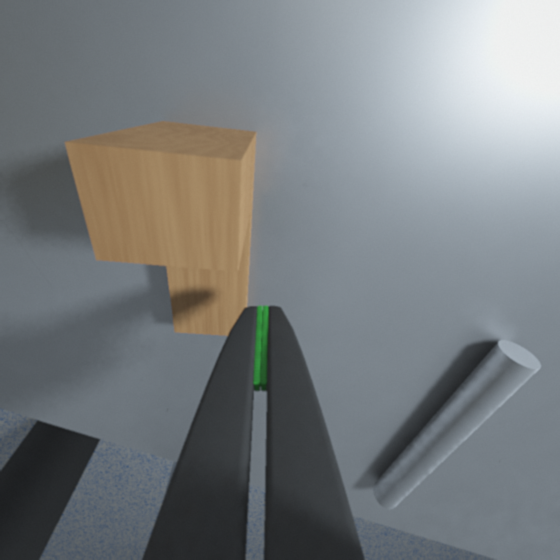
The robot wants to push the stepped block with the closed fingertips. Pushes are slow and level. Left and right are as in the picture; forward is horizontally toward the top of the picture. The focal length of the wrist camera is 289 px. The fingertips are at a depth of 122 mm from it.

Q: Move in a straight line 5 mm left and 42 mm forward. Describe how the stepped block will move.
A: It slides, and turns counterclockwise by about 15° (seen from above).
